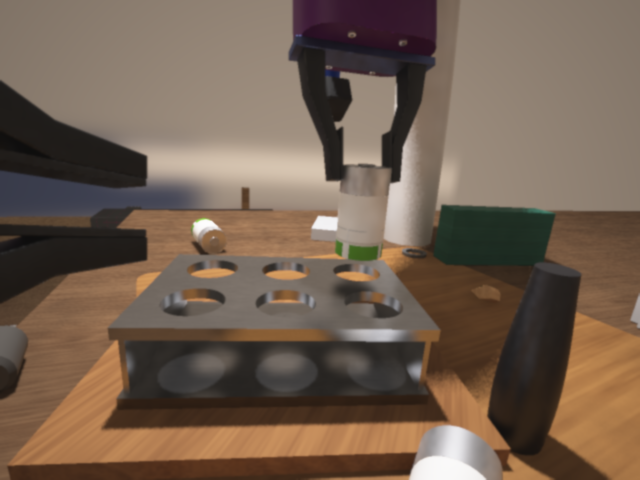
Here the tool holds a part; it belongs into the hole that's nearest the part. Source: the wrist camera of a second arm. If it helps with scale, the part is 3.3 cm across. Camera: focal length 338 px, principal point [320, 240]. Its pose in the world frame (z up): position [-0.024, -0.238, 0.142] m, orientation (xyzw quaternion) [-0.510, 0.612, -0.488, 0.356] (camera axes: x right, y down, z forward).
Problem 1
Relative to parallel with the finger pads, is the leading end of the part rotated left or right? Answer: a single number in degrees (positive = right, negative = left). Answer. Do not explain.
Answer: 0
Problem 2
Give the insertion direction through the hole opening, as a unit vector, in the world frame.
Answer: [0.00, 0.00, -1.00]
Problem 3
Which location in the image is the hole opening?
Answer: [356, 271]
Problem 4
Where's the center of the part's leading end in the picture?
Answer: [358, 253]
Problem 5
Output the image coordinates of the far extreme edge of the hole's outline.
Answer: [357, 264]
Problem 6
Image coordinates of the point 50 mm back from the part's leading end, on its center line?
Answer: [364, 182]
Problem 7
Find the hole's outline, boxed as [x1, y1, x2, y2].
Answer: [333, 263, 379, 281]
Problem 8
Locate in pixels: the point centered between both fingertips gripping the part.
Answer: [363, 181]
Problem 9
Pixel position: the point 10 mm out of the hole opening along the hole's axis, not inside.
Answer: [357, 258]
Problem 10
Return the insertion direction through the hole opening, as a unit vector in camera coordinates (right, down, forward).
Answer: [-0.06, 0.96, 0.27]
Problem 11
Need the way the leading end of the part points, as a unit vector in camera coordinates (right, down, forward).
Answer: [-0.06, 0.96, 0.27]
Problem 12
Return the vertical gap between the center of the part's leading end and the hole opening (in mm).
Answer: 14 mm
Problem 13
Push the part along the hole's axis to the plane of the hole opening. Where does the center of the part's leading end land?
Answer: [356, 271]
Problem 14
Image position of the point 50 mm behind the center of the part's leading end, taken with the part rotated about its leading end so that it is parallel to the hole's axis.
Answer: [365, 182]
